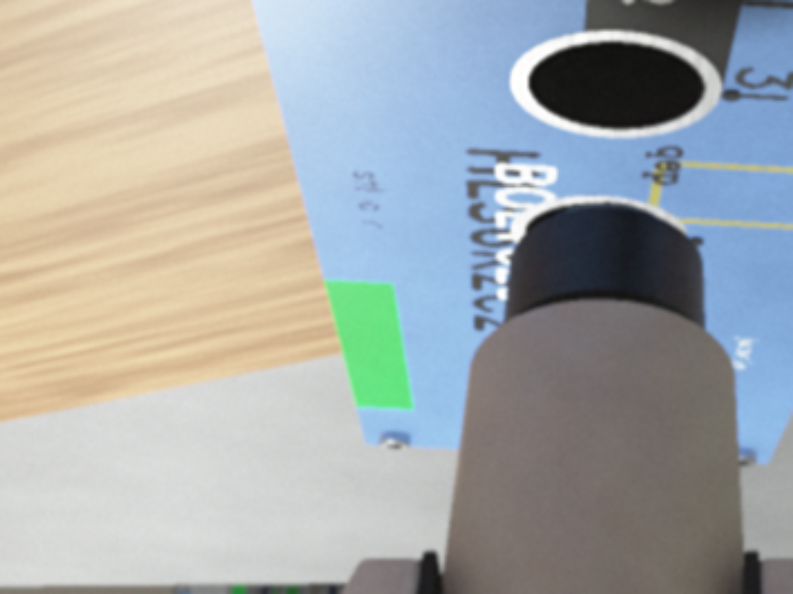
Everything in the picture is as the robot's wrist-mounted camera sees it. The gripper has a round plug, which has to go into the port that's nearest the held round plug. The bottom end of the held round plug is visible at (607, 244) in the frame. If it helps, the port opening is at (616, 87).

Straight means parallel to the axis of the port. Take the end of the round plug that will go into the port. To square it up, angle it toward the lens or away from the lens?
Toward the lens
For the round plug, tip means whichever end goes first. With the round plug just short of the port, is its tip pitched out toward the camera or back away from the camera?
Back away from the camera
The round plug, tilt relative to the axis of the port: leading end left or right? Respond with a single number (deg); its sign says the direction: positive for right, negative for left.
-0.4
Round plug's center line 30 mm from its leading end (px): (594, 574)
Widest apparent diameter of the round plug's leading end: 133 px
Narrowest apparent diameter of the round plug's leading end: 84 px
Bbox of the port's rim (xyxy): [527, 39, 705, 129]
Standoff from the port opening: 17.0 mm
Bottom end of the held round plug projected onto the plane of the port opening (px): (614, 87)
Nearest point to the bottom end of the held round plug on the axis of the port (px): (608, 244)
